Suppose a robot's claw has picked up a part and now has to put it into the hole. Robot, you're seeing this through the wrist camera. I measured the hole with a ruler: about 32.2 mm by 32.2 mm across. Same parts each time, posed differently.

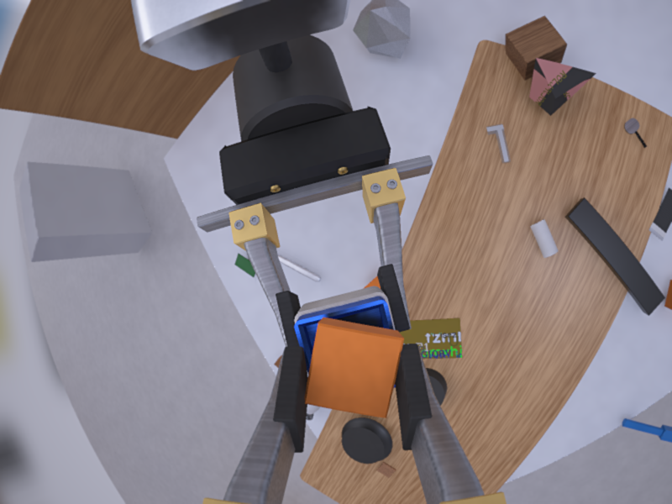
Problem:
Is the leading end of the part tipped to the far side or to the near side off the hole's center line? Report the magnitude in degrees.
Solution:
far side, 7°
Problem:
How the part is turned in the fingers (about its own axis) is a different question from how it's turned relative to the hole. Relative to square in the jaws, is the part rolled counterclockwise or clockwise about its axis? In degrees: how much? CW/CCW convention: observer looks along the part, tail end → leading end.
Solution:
clockwise, 12°
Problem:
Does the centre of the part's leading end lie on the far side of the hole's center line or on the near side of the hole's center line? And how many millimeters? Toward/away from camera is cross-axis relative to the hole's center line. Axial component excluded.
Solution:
far side, 1 mm
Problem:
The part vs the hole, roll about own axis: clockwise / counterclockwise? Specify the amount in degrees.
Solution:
clockwise, 25°
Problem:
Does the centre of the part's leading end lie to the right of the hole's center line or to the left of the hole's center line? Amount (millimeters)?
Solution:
right, 1 mm
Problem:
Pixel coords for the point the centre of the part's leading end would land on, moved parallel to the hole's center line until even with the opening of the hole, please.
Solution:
[353, 356]
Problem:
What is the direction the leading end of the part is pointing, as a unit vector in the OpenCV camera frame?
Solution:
[0.04, 0.08, 1.00]
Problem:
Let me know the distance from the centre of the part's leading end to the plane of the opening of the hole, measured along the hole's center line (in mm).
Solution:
4 mm

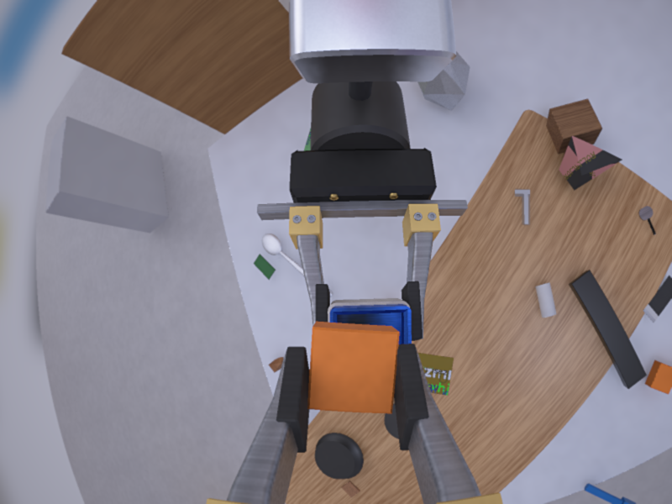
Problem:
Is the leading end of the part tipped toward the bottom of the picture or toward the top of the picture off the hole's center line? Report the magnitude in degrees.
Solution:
down, 2°
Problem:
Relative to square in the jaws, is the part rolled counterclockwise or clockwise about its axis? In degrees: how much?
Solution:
clockwise, 5°
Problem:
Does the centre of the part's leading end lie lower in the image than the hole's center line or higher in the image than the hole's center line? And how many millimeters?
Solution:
higher, 1 mm
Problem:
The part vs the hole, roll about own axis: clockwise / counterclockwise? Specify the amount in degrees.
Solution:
clockwise, 5°
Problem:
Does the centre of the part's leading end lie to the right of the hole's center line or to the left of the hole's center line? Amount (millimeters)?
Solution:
left, 10 mm
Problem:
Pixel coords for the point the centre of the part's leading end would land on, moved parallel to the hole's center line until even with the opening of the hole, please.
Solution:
[350, 346]
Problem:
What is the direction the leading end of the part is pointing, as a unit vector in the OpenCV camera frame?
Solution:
[0.00, 0.10, 0.99]
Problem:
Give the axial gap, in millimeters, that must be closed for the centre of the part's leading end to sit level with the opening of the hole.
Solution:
Hard to tell from nearly end-on: roughly 22 to 40 mm. A look from the side would help.

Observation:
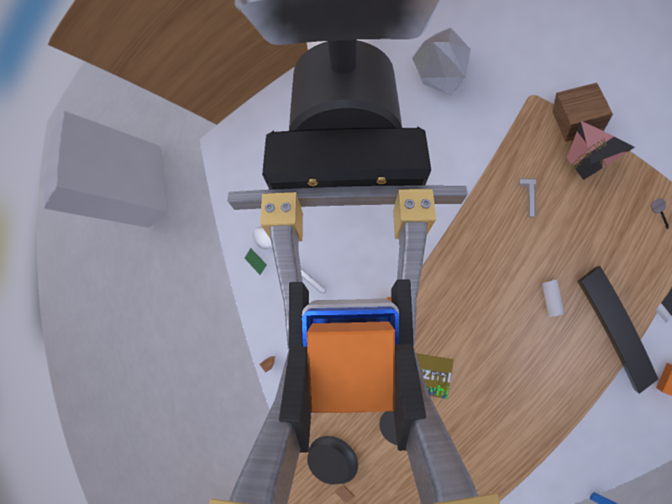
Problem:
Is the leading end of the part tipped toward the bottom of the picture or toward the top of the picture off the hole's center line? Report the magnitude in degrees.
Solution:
0°
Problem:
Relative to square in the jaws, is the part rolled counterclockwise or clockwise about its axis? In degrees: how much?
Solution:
0°
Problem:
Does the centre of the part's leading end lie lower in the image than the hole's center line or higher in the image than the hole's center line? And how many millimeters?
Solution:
0 mm
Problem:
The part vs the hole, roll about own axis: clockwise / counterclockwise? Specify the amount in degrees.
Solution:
0°
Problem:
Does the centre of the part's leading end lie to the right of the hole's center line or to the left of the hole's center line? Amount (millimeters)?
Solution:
0 mm
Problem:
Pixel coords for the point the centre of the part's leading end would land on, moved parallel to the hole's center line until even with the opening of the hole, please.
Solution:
[351, 357]
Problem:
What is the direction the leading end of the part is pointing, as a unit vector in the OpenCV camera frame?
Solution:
[0.02, 0.05, 1.00]
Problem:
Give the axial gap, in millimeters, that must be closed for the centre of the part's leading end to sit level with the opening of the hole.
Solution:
Hard to tell from nearly end-on: roughly 0 to 13 mm. A look from the side would help.

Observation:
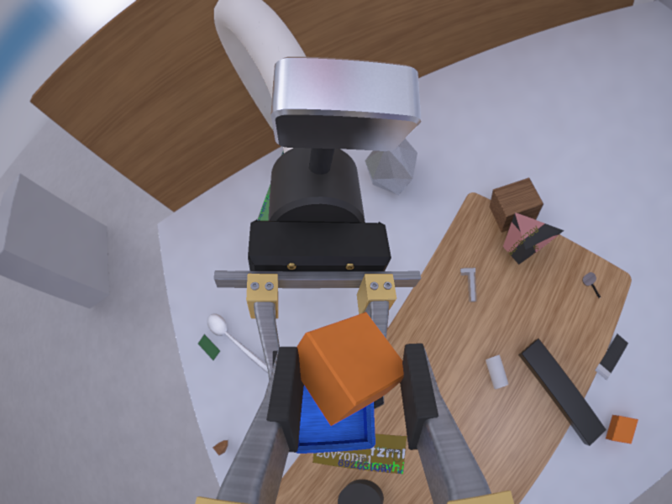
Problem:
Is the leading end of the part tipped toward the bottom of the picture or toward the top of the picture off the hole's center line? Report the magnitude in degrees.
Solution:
down, 29°
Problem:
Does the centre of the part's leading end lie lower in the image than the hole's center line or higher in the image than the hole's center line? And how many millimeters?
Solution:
higher, 17 mm
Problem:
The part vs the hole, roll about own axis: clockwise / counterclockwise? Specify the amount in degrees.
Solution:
counterclockwise, 25°
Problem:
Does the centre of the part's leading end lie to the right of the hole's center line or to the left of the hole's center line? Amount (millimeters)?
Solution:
left, 2 mm
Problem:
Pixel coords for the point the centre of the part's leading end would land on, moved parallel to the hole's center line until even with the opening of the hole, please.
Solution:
[329, 377]
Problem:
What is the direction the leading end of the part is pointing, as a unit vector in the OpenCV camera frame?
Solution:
[-0.42, 0.70, 0.58]
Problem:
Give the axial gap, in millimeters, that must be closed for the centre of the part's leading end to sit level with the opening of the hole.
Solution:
Hard to tell from nearly end-on: roughly 21 to 38 mm. A look from the side would help.

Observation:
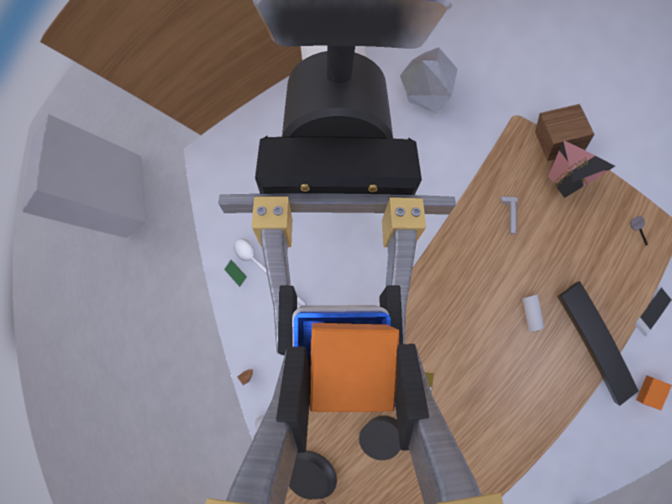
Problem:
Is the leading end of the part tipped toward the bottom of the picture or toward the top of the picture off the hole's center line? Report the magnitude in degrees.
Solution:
0°
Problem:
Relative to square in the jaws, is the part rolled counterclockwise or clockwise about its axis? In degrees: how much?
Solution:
clockwise, 4°
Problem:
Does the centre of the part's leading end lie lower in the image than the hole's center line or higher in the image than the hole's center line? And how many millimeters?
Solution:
0 mm
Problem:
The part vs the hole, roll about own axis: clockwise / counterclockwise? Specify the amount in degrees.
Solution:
clockwise, 2°
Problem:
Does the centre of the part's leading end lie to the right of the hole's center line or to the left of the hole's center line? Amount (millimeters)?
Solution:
right, 2 mm
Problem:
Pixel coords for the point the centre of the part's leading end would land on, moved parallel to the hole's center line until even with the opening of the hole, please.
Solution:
[348, 360]
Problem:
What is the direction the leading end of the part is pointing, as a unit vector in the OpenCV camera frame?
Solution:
[-0.09, 0.10, 0.99]
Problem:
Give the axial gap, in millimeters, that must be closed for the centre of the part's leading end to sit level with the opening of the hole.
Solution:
Hard to tell from nearly end-on: roughly 0 to 11 mm. A look from the side would help.

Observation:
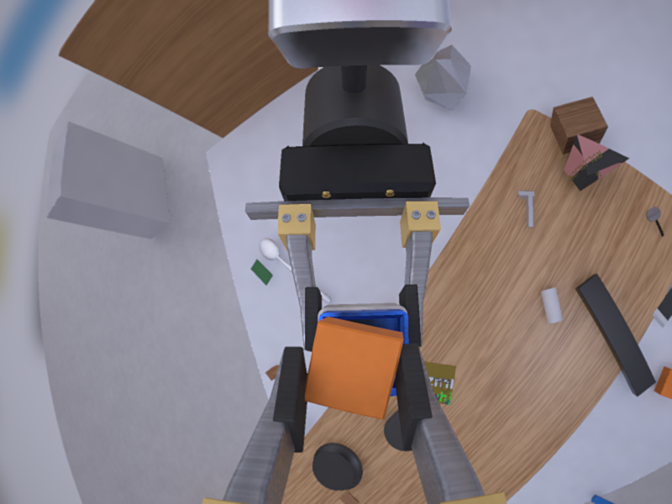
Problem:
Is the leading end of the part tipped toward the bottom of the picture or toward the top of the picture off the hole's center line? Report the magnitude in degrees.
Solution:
down, 1°
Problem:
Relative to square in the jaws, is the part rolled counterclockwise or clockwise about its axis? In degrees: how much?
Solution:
clockwise, 13°
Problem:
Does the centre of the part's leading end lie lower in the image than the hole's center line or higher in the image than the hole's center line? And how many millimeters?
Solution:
higher, 1 mm
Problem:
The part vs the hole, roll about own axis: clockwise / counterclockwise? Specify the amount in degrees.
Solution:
clockwise, 13°
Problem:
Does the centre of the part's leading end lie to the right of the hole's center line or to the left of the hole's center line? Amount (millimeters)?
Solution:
left, 3 mm
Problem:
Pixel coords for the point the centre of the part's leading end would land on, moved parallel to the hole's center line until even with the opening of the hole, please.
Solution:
[356, 353]
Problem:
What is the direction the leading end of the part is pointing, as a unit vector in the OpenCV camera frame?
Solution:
[0.15, 0.10, 0.98]
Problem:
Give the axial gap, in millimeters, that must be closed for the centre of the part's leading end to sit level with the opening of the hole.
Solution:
Hard to tell from nearly end-on: roughly 8 to 25 mm. A look from the side would help.

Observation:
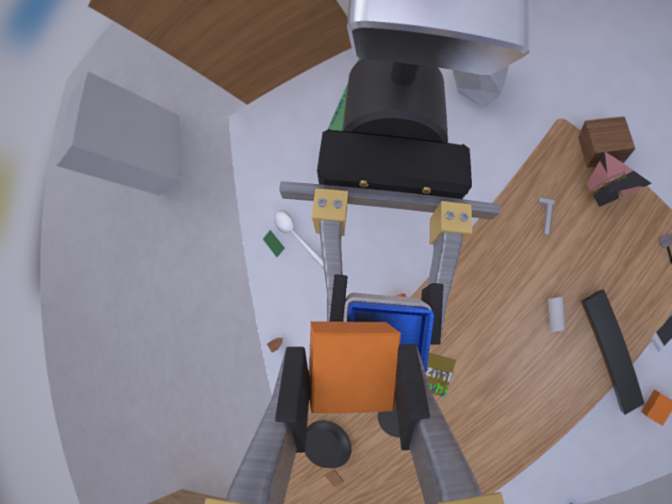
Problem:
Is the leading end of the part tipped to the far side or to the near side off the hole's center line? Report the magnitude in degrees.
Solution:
near side, 3°
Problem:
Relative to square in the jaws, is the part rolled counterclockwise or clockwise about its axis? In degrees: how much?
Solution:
clockwise, 4°
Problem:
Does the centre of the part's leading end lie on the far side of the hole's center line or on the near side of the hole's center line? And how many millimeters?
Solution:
near side, 5 mm
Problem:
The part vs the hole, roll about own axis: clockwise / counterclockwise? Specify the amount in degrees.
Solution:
counterclockwise, 3°
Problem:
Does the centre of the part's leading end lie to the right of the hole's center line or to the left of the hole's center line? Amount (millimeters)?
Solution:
left, 18 mm
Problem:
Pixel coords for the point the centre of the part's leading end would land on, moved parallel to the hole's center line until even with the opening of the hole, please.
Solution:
[347, 346]
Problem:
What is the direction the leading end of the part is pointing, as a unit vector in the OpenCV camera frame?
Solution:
[-0.14, 0.00, 0.99]
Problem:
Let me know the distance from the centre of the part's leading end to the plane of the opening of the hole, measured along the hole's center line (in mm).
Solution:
18 mm
